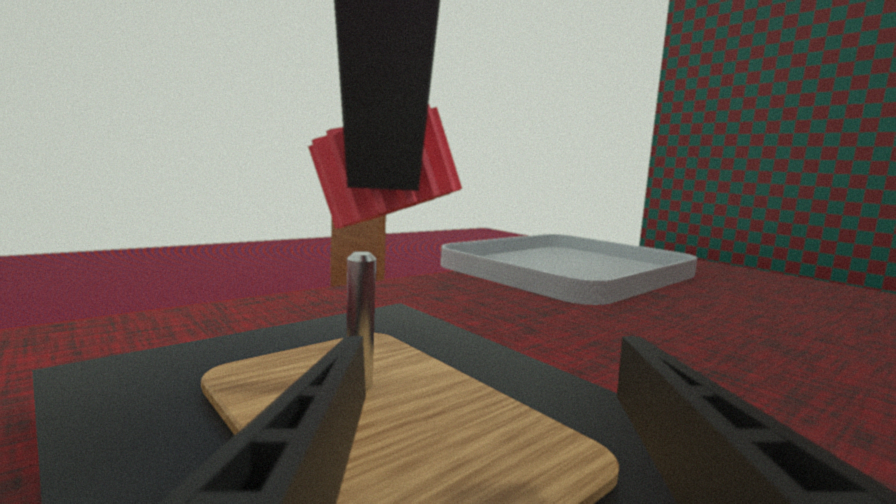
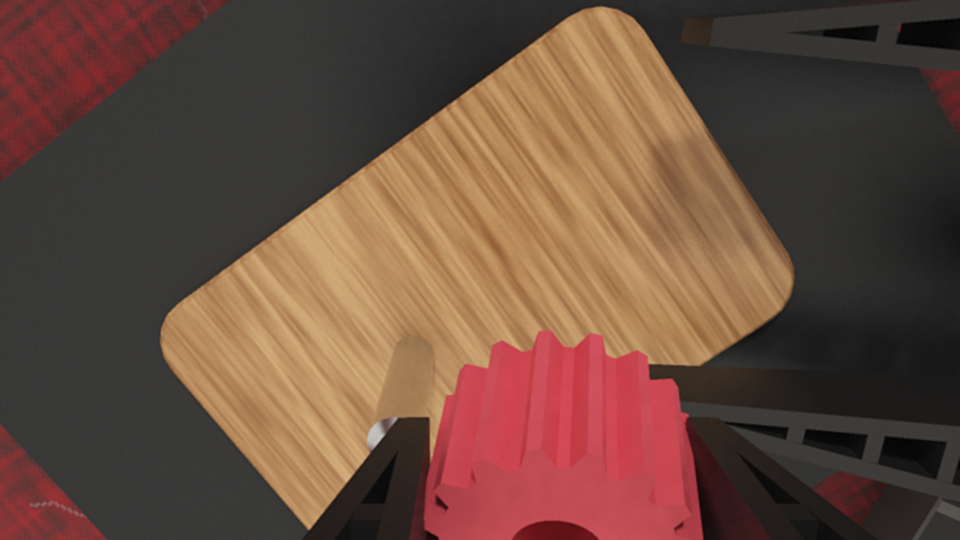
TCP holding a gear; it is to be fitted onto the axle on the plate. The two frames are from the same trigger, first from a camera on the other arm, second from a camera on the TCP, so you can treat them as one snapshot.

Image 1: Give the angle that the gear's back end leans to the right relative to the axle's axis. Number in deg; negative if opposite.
-20
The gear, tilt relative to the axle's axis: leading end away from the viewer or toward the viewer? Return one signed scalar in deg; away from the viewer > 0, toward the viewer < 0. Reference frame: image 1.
-8
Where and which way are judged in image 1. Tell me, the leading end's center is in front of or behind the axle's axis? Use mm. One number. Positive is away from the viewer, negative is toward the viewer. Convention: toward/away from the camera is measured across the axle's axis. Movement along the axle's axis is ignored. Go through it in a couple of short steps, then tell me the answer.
Image 1: leading end at [399, 209], axle at [361, 253]
Image 2: leading end at [563, 426], axle at [393, 447]
Let g be the gap along the axis, d the offset away from image 1's camera, and s the offset to the right in image 1
s ≈ 9.0 mm
In image 1 it looks 10.1 mm out along the axis: 0.98 g + 0.19 d - 0.01 s = 10.1
In image 2 it looks 19.8 mm across the axis (right is positive): -0.96 d - 0.26 s = 19.8
Solving: g = 14.9 mm, d = -23.1 mm
So: -23.1
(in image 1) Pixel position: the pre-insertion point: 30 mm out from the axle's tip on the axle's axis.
[364, 141]
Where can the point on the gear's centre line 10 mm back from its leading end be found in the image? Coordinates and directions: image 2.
[560, 489]
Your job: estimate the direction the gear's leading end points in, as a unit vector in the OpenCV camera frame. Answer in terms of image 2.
[0.12, -0.55, 0.82]
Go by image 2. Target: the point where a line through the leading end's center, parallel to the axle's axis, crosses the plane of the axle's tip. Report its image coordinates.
[553, 382]
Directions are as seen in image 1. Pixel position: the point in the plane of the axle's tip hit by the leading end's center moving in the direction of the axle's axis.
[397, 272]
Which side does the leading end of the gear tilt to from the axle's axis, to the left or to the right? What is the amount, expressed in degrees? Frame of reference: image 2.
6 deg right
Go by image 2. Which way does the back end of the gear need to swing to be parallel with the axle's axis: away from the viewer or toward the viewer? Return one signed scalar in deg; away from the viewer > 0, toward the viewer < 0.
-20
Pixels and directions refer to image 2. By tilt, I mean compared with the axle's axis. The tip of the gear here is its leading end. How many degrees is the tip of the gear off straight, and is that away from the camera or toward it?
20°, toward the camera
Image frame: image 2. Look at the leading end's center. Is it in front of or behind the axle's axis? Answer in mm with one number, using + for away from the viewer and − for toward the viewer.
-10.3
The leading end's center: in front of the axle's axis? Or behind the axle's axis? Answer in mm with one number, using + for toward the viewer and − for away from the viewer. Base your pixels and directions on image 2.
10.3
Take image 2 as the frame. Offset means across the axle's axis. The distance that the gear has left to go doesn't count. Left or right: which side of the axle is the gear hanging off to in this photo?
right
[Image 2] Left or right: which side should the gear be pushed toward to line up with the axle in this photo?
left
